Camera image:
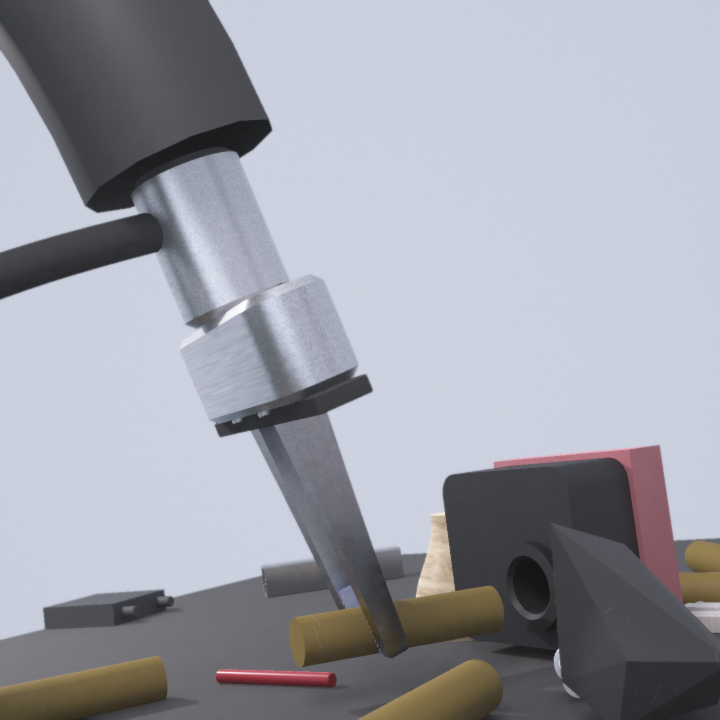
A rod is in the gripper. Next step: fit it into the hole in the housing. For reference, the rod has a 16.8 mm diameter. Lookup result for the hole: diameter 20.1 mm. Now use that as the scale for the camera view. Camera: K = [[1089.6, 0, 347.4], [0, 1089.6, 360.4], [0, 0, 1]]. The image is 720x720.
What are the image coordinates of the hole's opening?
(527, 587)
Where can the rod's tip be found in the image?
(492, 608)
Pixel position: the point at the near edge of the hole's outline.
(545, 583)
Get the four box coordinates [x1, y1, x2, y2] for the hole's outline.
[509, 560, 546, 615]
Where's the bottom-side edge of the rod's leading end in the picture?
(497, 631)
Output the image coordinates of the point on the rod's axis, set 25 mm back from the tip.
(431, 619)
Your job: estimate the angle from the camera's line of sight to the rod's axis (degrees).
63
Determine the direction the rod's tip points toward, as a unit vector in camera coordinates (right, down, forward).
[0.93, -0.07, 0.36]
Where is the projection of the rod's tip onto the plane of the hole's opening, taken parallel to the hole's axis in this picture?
(512, 604)
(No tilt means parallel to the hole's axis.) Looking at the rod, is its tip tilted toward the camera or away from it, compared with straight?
toward
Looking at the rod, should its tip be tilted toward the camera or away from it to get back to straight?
away
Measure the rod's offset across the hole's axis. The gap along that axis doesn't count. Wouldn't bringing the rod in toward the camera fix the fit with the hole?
Yes
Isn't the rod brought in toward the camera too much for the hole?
No
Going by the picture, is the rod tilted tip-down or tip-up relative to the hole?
tip-down
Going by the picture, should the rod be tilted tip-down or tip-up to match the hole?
tip-up
